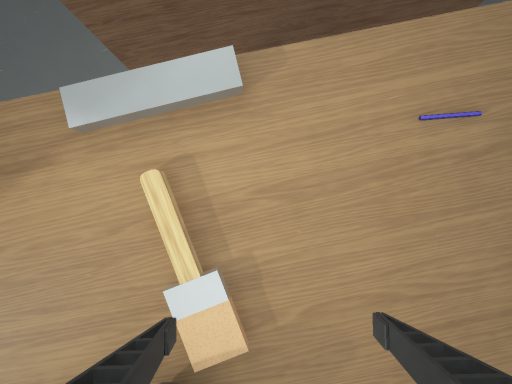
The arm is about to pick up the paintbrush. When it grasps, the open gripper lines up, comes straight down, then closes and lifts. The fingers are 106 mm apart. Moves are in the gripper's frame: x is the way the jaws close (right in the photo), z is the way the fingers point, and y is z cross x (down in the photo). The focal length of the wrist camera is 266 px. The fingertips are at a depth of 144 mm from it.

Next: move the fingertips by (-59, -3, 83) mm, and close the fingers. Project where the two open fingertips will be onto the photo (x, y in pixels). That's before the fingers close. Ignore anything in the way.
(135, 278) and (260, 275)

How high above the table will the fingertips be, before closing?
4 mm

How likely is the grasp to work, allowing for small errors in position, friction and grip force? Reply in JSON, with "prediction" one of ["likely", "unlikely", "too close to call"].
{"prediction": "likely"}

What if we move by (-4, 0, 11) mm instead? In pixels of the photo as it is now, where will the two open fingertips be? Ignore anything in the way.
(174, 319) and (356, 315)

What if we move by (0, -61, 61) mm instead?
(198, 209) and (335, 207)
